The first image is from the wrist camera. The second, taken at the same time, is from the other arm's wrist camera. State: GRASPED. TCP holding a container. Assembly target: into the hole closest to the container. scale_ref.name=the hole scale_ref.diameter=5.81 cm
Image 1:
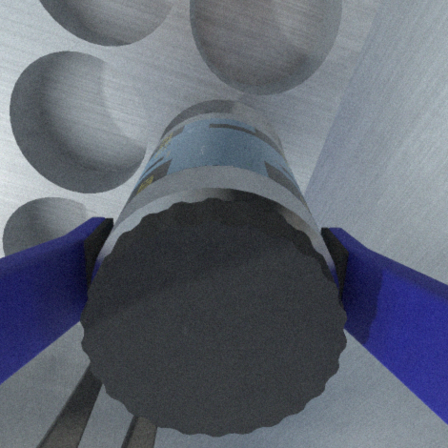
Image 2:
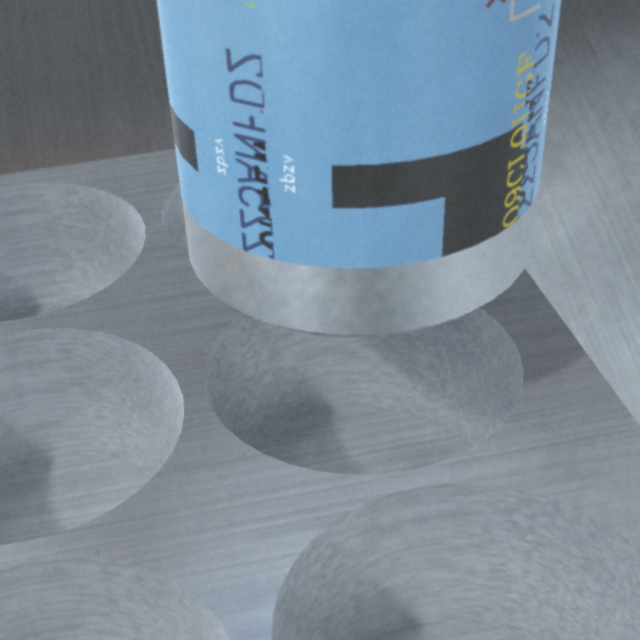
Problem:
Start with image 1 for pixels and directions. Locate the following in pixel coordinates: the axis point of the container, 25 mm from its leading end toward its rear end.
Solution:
[218, 209]

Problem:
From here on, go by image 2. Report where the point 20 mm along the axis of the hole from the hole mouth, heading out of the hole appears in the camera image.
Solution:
[360, 272]

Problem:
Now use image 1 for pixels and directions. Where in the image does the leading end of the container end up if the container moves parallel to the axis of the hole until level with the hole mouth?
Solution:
[219, 168]

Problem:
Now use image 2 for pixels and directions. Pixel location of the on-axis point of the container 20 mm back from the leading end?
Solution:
[357, 133]

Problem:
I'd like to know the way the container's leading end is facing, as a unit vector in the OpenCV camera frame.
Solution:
[0.06, 0.76, 0.65]

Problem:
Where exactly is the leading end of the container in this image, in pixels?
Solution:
[357, 244]

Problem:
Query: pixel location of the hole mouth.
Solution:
[361, 365]

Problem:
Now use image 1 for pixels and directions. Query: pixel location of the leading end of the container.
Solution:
[218, 186]

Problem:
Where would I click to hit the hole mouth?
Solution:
[220, 169]

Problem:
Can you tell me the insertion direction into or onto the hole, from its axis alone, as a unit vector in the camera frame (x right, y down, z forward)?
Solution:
[-0.01, -0.50, 0.86]

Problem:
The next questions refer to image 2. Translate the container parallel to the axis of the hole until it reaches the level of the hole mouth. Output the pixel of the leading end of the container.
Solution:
[358, 365]

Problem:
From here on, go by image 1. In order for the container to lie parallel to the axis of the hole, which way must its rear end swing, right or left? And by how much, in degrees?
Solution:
0 degrees

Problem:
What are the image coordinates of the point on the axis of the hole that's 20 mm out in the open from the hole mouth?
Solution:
[219, 182]
